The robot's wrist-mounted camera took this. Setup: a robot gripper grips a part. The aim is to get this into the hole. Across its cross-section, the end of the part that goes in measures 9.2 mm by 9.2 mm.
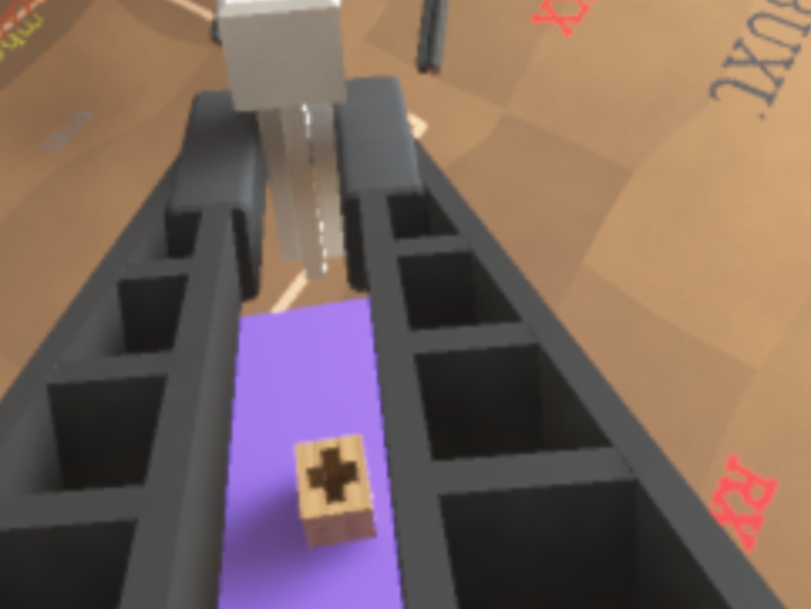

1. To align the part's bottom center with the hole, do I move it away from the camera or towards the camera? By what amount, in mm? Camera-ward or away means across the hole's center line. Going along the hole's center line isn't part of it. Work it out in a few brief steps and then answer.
Bottom at (314, 249), hole at (332, 475)
Gap along the axis ≈ 88.5 mm
Pushed straight in, it lands at (358, 488)
Its miss has a component of 19.3 px towards the camera
Scale that way ≈ 5.37 px/mm
Offset = 19.3 / 5.37 = 3.6 mm
Answer: Away, 3.6 mm
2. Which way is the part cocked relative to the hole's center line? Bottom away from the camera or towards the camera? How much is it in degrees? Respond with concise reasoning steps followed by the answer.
If it were straight, the part would be seen about 31° from end-on
It's seen about 33° from end-on
Its rear end leans 33 - 31 = 2° away from the camera, so its bottom points towards the camera
Answer: Towards, 2°
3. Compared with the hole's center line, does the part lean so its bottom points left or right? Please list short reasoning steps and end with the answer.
Bottom at (314, 249)
30 mm back along its center line: (295, 113)
If it were straight, that would be at (290, 119)
The difference has a component of 7.0 px right
At about 8.06 px/mm, that's 7.0 / 8.06 = 0.9 mm
Its rear end leans asin(0.9 / 30) = 2° that way, so its bottom points left
Answer: Left
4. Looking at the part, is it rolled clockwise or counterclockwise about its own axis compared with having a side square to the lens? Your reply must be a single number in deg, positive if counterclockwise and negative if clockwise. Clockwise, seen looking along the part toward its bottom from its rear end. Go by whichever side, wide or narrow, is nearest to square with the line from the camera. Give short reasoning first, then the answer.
Across its bottom, its midline runs from (282, 252) to (346, 246)
Square to the camera, that would run from (282, 254) to (346, 244)
So it's rolled about 4° clockwise
Answer: -4
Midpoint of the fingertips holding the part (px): (299, 123)
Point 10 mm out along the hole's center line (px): (327, 454)
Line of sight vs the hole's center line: 21°
